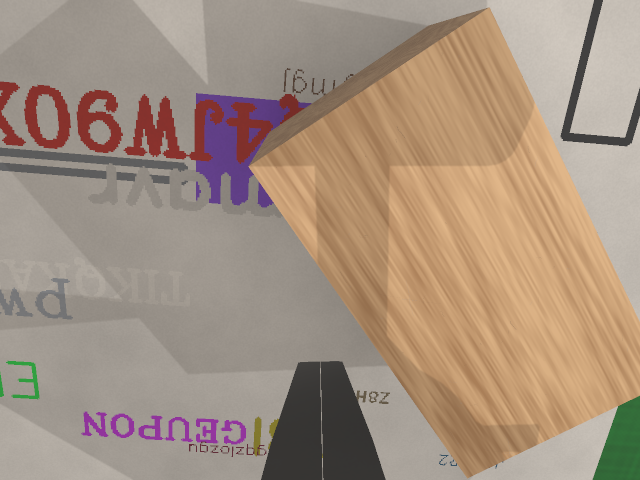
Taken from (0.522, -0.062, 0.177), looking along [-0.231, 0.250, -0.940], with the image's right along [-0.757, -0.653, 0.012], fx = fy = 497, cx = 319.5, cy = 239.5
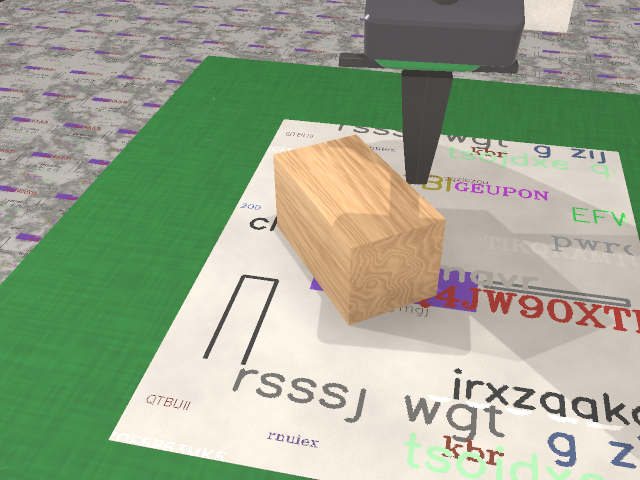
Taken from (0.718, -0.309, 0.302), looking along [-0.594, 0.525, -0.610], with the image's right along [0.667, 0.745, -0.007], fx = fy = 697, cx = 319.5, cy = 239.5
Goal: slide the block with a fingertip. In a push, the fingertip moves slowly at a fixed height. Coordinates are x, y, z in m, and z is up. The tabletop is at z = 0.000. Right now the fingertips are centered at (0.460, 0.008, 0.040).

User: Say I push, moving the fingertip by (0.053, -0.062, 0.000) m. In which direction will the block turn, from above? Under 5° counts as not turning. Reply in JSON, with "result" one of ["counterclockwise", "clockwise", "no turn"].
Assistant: {"result": "clockwise"}
